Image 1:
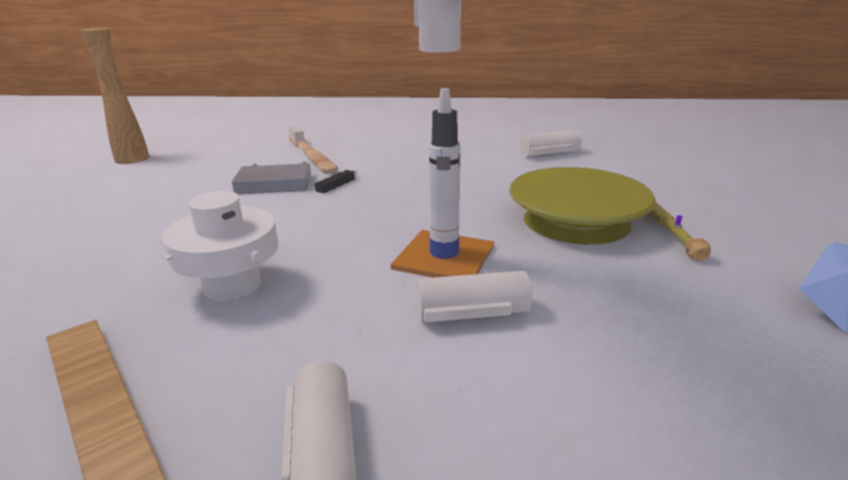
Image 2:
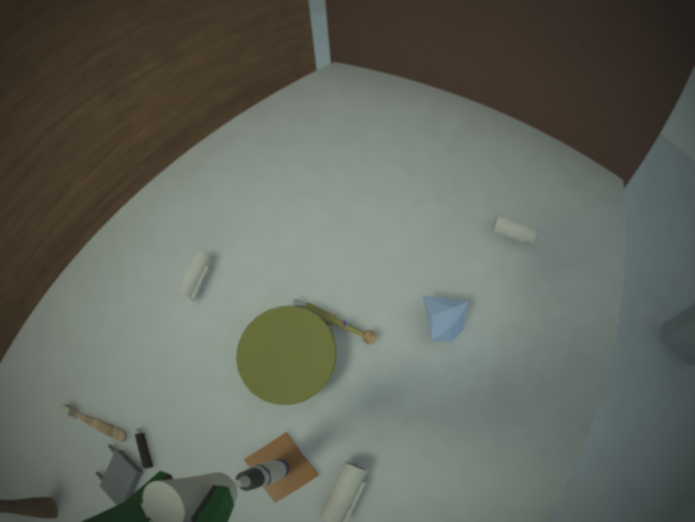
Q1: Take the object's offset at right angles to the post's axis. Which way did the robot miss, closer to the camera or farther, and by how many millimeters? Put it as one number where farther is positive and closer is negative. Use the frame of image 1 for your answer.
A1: +1 mm
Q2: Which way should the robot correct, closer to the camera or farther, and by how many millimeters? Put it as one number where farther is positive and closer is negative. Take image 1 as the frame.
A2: -1 mm
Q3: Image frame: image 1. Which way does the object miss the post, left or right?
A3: left
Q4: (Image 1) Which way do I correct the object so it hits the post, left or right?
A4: right
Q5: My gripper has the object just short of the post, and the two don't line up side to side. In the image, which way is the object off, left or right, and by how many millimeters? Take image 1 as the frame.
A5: Left, 2 mm
